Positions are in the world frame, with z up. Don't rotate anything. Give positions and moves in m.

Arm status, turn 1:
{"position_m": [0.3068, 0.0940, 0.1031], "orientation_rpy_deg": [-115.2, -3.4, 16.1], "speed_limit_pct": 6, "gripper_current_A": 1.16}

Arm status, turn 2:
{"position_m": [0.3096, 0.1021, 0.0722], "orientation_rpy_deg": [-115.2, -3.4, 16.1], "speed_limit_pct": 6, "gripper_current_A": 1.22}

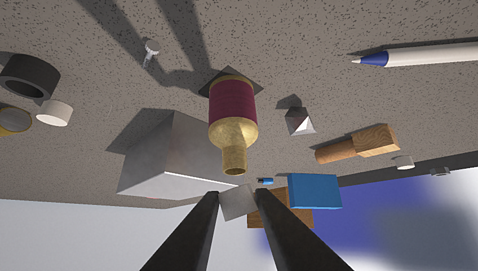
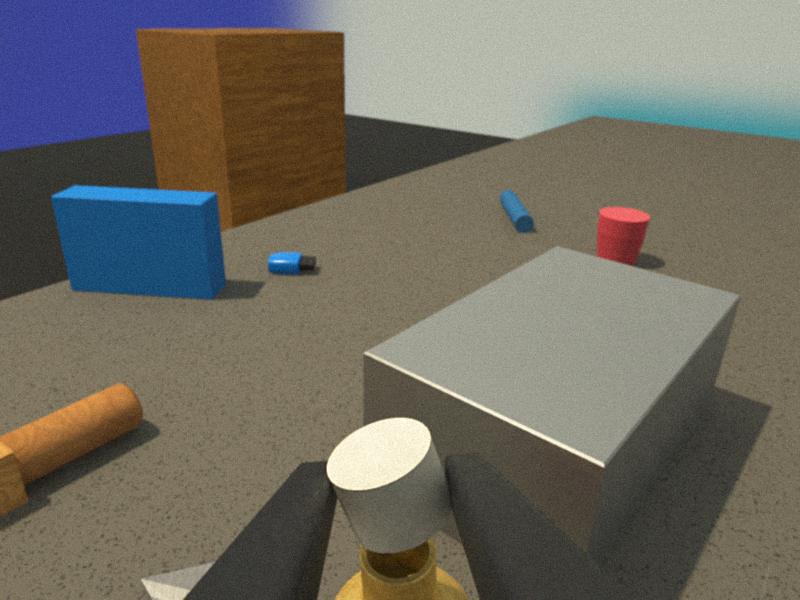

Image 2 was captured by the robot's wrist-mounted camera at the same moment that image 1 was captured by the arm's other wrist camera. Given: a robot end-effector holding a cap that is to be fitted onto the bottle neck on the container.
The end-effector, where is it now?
[0.3096, 0.1021, 0.0722]
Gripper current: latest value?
1.22 A
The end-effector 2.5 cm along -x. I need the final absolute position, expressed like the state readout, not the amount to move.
[0.2846, 0.1021, 0.0722]
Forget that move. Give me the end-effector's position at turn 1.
[0.3068, 0.0940, 0.1031]
